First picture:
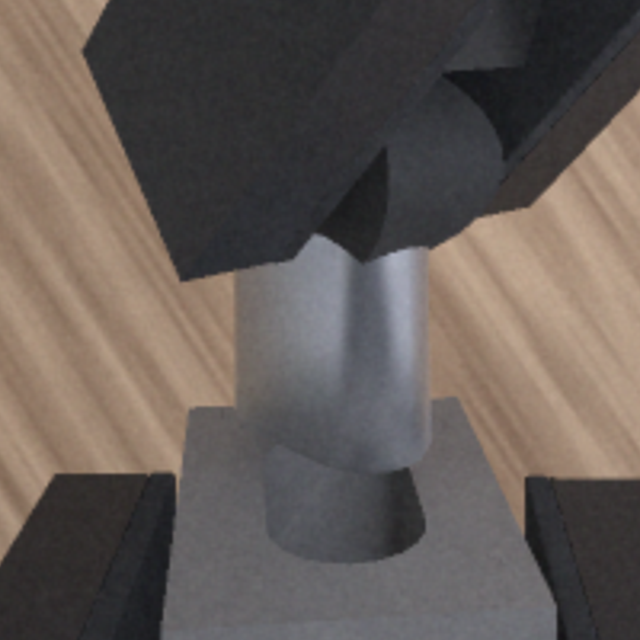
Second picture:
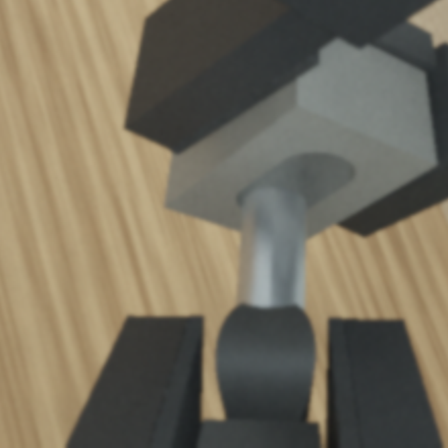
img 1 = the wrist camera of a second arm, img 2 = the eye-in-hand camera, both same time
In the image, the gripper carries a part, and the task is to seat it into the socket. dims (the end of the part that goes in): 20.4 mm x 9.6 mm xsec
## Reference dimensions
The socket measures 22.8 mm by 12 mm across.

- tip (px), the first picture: [329, 433]
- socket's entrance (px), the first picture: [340, 489]
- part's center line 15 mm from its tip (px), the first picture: [327, 253]
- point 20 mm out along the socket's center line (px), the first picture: [342, 237]
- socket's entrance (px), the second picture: [294, 187]
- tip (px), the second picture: [275, 215]
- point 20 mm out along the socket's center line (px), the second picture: [291, 323]
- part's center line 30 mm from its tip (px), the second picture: [264, 438]
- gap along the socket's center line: 2.2 mm
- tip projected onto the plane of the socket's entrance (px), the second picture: [275, 202]
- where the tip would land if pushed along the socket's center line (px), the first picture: [328, 459]
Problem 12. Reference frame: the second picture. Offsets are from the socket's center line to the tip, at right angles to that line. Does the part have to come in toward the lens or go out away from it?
in
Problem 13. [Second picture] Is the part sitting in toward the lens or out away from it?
out
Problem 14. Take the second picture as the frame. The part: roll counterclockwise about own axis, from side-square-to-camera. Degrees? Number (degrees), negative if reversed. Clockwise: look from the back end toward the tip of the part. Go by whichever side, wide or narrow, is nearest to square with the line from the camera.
1
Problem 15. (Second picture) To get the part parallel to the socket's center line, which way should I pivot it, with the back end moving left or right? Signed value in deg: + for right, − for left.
1
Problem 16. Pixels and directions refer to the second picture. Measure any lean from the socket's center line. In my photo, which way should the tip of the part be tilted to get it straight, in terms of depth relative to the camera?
Away from the camera
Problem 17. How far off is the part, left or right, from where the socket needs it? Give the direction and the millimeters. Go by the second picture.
2.8 mm left
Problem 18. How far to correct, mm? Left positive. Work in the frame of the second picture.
-2.8 mm
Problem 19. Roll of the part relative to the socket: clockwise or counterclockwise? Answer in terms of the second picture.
counterclockwise
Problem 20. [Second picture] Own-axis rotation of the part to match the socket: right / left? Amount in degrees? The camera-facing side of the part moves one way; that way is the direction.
right, 35°
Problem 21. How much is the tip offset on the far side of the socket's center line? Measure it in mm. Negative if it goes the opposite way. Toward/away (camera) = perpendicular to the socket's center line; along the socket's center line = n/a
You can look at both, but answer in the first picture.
5.6
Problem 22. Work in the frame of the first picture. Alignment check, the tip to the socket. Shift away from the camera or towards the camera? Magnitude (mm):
towards, 5.6 mm
